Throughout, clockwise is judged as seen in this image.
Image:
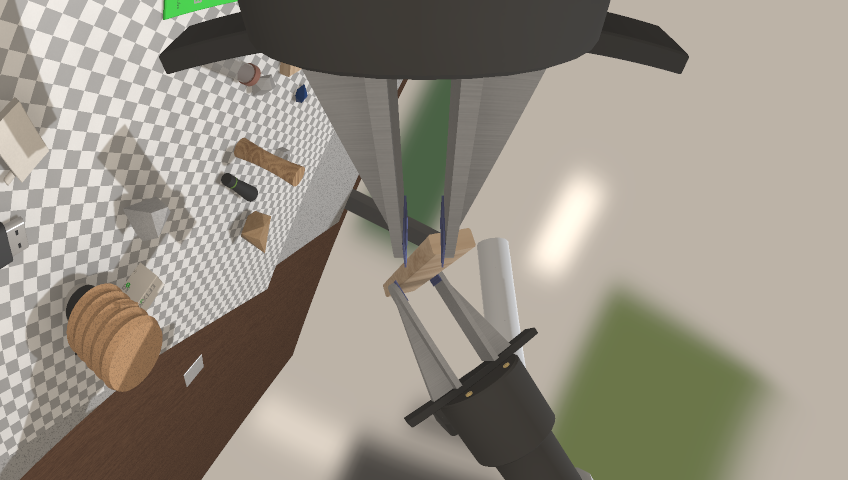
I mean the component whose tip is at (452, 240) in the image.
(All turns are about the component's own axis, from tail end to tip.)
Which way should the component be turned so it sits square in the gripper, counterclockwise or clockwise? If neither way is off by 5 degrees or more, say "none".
Counterclockwise
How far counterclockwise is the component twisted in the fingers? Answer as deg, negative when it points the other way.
-17
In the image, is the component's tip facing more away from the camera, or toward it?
Toward
